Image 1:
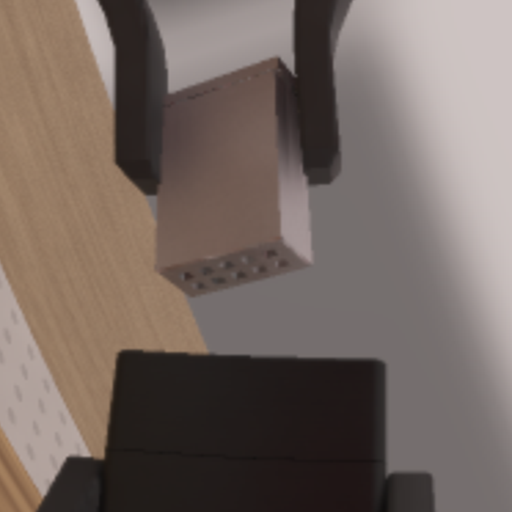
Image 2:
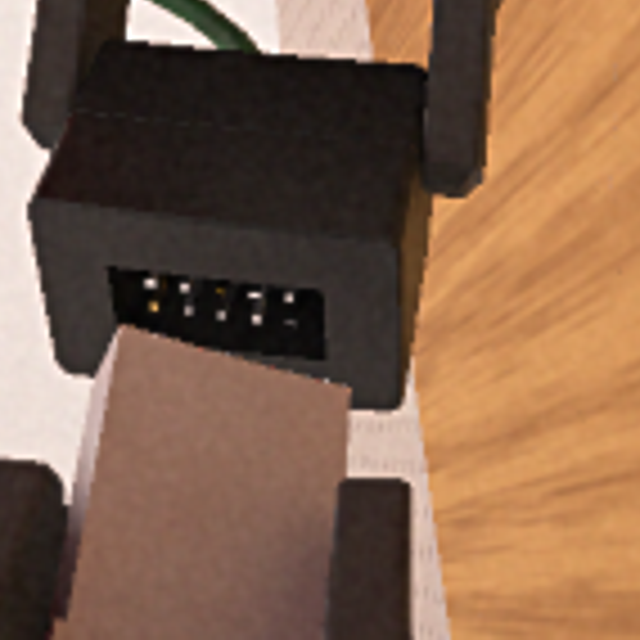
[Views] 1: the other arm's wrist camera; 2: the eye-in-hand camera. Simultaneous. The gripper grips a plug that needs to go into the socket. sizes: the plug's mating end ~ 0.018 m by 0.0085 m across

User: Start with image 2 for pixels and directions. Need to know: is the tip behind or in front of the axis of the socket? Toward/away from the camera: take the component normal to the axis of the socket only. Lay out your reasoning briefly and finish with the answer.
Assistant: Image 2: tip at (219, 385), socket at (217, 315)
Image 1: tip at (233, 270), socket at (258, 383)
Let g be the gap along the axis, d the offset away from image 2's camera, and s the offset to the right in image 2
s ≈ 1.8 mm
In image 2 it looks 5.3 mm out along the axis: 0.74 g + 0.67 d - 0.01 s = 5.3
In image 1 it looks 14.1 mm out along the axis: 0.95 g - 0.28 d - 0.11 s = 14.1
Solving: g = 13.1 mm, d = -6.6 mm
Final answer: In front
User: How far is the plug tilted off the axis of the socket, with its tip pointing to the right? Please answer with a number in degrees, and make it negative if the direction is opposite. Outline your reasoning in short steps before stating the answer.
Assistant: Tip at (219, 385)
20 mm back along its center line: (194, 604)
If it were straight, that would be at (162, 591)
The difference has a component of 34.3 px to the right
At about 14.9 px/mm, that's 34.3 / 14.9 = 2.3 mm
Its back end leans asin(2.3 / 20) = 7° that way, so its tip points to the left
Final answer: -7
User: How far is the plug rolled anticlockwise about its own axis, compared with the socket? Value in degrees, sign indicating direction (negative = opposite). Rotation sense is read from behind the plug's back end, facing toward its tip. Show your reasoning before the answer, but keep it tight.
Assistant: Across its tip, its midline runs from (106, 352) to (331, 415)
Matched to the socket, that would run from (103, 379) to (338, 389)
So it's rolled about 22° clockwise
Final answer: -22
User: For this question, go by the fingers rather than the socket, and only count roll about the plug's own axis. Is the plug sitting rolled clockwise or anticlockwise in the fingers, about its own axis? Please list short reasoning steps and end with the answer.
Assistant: Across its tip, its midline runs from (106, 352) to (331, 415)
Square in the fingers, that would run from (103, 379) to (338, 389)
So it's rolled about 22° clockwise
Final answer: Clockwise
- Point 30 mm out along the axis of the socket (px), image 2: (134, 595)
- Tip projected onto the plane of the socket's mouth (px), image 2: (251, 271)
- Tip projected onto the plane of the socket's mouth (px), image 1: (225, 367)
